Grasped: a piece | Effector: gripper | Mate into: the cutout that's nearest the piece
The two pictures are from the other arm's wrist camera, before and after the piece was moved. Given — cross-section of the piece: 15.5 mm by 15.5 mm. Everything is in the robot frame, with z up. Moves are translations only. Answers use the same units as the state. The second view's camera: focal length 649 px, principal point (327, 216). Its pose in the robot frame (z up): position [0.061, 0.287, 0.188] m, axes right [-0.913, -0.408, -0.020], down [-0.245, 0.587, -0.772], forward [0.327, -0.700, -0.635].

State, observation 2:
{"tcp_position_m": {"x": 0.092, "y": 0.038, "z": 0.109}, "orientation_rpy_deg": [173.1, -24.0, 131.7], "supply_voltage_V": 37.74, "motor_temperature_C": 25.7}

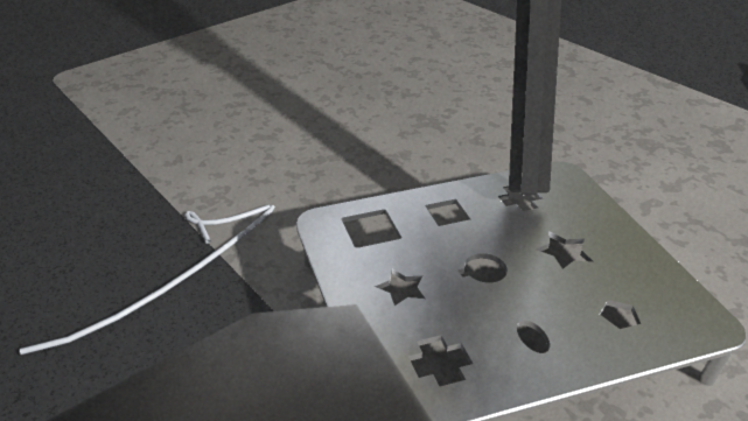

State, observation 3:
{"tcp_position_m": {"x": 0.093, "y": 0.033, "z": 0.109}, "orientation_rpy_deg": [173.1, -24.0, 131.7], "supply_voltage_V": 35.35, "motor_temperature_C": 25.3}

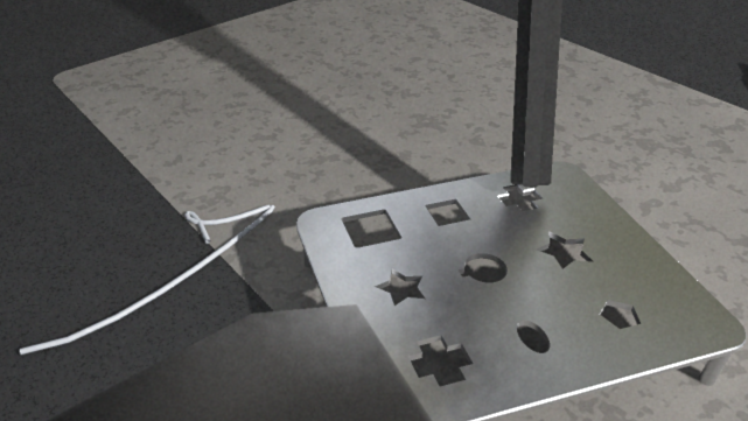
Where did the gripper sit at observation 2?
{"x": 0.092, "y": 0.038, "z": 0.109}

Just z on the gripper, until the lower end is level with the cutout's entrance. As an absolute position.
{"x": 0.093, "y": 0.033, "z": 0.103}

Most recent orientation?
[173.1, -24.0, 131.7]

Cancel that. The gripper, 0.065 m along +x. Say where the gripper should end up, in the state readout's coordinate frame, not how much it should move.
{"x": 0.158, "y": 0.033, "z": 0.109}
